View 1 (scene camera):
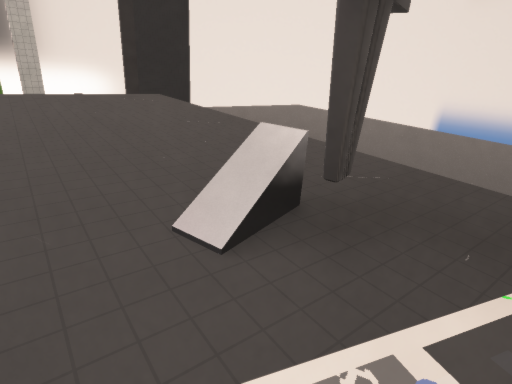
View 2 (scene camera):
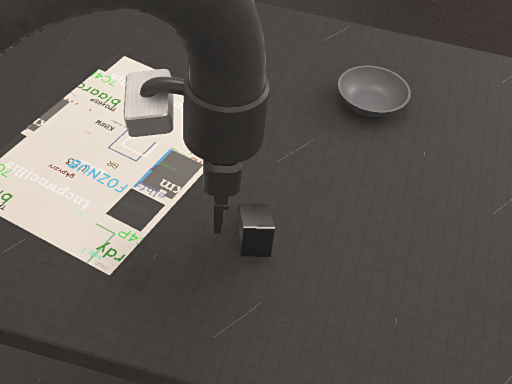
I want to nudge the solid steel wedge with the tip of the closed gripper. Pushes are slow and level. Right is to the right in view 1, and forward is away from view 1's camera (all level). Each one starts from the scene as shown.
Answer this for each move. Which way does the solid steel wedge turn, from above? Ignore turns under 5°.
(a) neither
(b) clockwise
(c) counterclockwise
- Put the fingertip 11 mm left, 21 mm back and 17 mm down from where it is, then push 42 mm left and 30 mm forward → b
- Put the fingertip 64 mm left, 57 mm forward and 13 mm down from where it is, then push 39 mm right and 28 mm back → b
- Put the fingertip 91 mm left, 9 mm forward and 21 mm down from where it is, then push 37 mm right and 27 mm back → c
